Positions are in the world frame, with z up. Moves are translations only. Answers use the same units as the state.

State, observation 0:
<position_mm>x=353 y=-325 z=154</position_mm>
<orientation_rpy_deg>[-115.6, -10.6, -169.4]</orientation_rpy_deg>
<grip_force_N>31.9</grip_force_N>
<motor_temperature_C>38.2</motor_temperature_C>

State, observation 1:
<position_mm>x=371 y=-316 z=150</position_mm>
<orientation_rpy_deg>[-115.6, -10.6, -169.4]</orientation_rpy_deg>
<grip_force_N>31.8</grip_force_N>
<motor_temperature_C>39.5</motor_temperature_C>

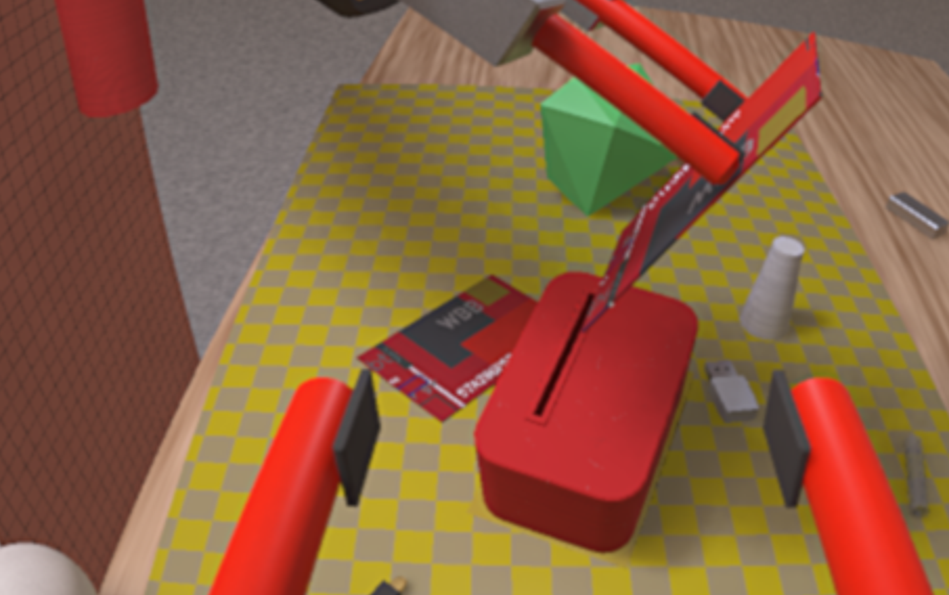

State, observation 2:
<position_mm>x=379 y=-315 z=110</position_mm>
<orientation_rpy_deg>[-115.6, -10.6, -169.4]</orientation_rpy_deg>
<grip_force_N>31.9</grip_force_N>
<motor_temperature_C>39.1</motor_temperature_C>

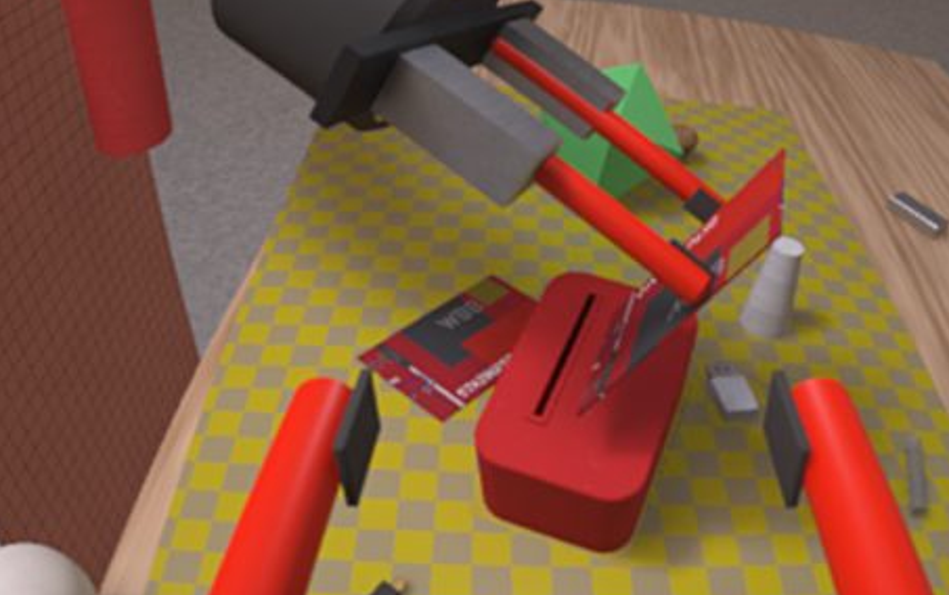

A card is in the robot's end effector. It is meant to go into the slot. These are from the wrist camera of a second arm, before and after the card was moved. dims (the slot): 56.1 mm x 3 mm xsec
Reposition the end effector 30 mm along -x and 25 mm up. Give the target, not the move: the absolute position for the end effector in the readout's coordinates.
x=349 y=-315 z=135

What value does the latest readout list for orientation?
[-115.6, -10.6, -169.4]

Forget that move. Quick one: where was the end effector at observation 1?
x=371 y=-316 z=150
